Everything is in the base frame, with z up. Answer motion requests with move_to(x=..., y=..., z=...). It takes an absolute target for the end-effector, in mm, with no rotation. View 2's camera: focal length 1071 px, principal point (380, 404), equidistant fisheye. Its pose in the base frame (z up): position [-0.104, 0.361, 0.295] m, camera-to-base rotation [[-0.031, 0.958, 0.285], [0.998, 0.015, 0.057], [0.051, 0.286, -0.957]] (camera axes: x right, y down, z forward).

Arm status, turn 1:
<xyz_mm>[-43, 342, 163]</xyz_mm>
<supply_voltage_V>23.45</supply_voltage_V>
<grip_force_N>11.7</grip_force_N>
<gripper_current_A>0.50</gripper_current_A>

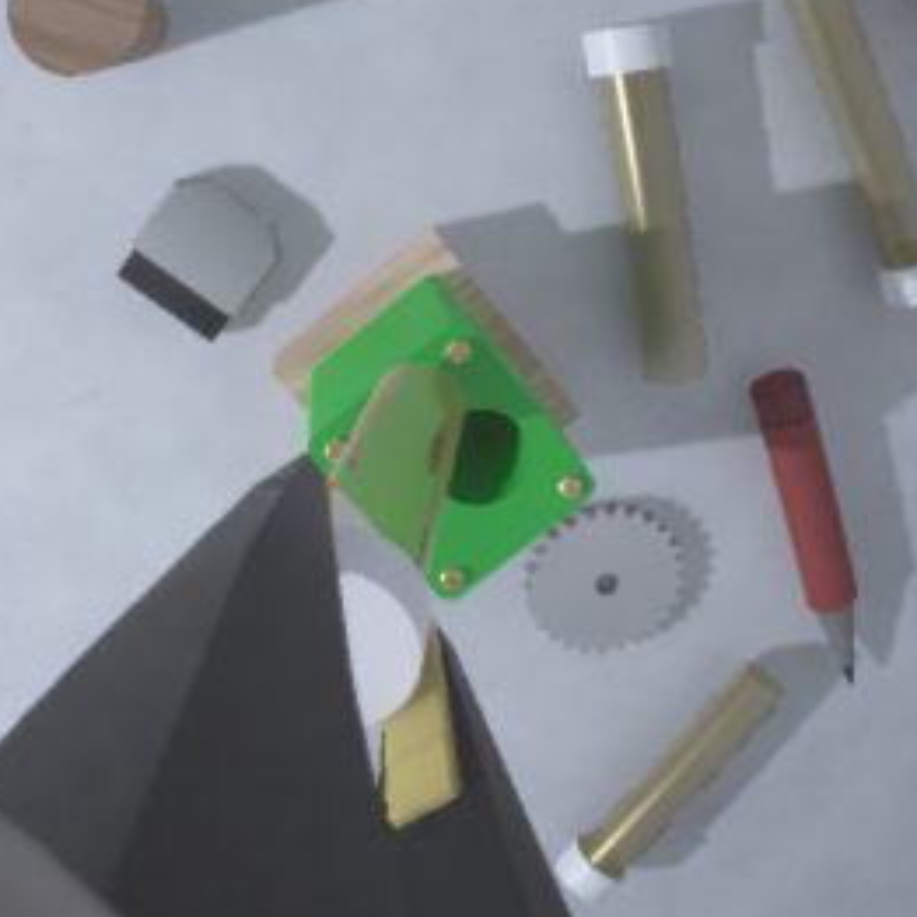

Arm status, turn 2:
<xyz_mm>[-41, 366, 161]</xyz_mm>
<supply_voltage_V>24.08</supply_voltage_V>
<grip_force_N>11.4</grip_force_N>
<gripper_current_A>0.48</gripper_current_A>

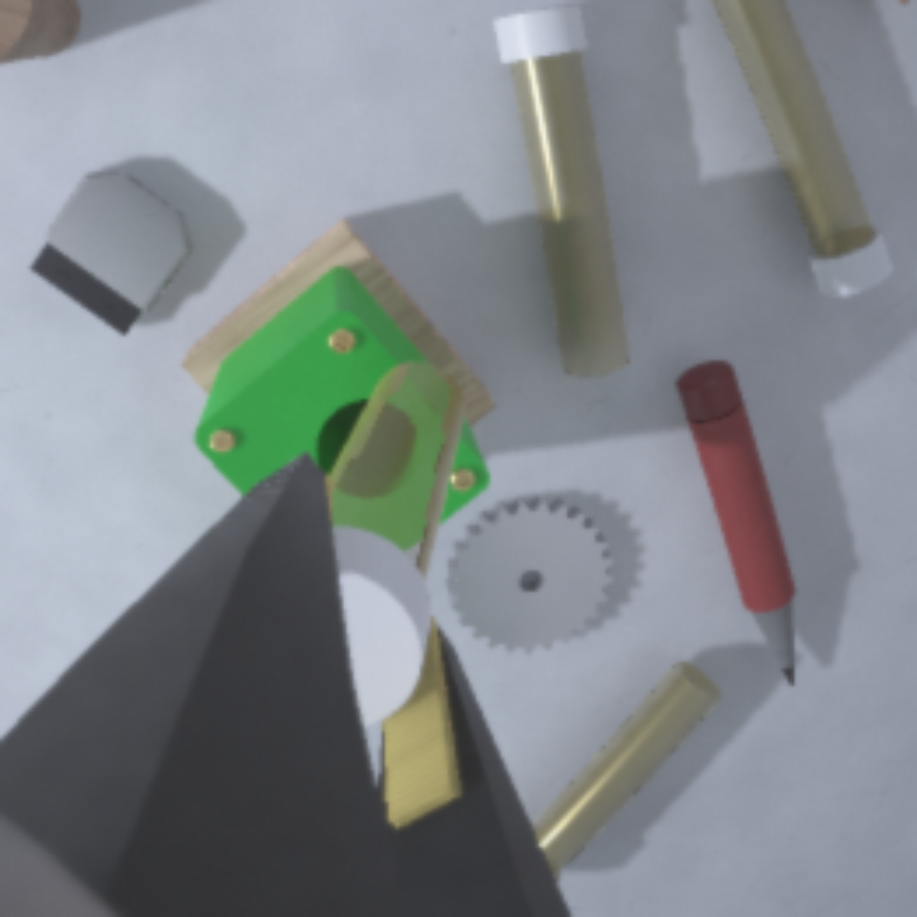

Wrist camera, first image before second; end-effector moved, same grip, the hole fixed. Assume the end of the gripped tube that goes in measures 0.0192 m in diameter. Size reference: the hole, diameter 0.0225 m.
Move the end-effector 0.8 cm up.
move_to(x=-41, y=366, z=169)
